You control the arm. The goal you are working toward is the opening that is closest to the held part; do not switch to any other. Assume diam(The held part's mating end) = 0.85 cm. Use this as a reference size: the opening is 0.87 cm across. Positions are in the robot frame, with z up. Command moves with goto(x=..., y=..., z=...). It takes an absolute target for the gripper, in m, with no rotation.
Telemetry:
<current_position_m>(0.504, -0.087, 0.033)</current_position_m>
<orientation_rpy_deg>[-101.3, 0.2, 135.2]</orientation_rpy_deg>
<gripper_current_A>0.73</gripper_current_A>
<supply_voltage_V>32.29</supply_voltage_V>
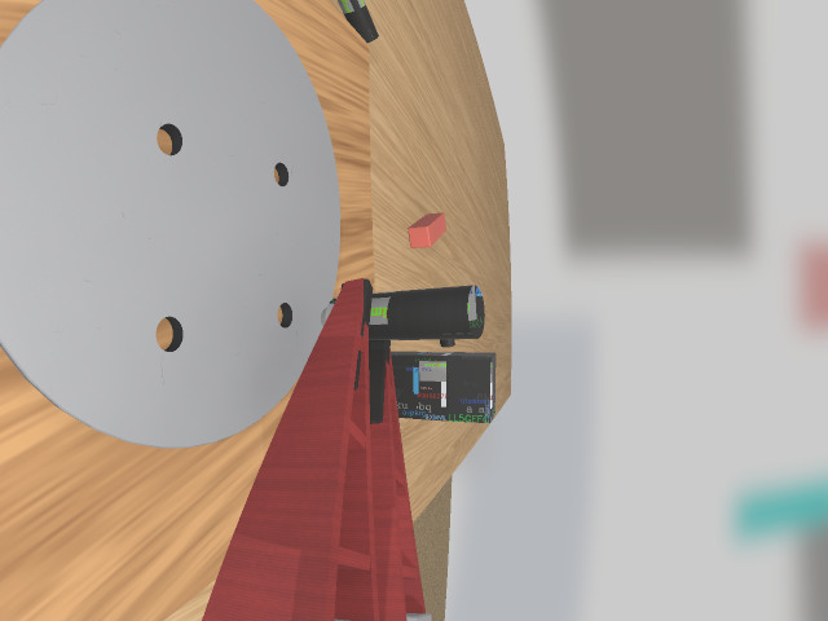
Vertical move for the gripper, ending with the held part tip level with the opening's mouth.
goto(x=0.504, y=-0.087, z=0.023)

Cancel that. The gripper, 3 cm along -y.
goto(x=0.504, y=-0.117, z=0.033)
